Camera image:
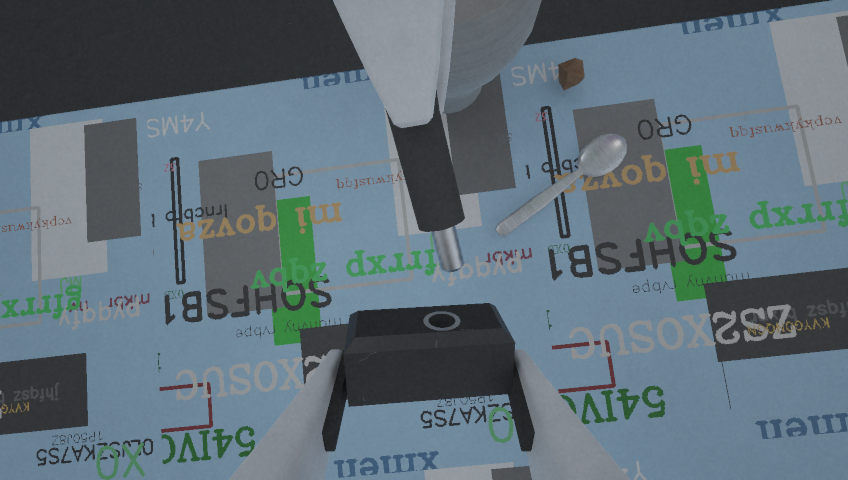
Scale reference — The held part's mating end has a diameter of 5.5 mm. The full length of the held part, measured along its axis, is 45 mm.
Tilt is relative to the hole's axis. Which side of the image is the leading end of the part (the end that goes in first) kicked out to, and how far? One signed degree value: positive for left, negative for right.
-14°

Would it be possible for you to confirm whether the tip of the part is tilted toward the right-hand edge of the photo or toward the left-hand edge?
It is tilted toward the right-hand edge.

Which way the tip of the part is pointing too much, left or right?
It points too much to the right.

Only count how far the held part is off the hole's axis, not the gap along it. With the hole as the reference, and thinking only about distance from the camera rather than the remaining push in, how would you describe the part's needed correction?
Closer to the camera

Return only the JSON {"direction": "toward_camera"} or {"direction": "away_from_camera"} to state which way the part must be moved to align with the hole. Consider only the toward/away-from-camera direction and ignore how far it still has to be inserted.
{"direction": "toward_camera"}

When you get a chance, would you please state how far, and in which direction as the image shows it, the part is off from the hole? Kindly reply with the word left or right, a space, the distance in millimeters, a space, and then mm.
right 2.5 mm

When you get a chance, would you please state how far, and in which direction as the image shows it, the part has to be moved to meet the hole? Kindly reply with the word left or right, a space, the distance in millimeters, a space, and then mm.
left 2.5 mm
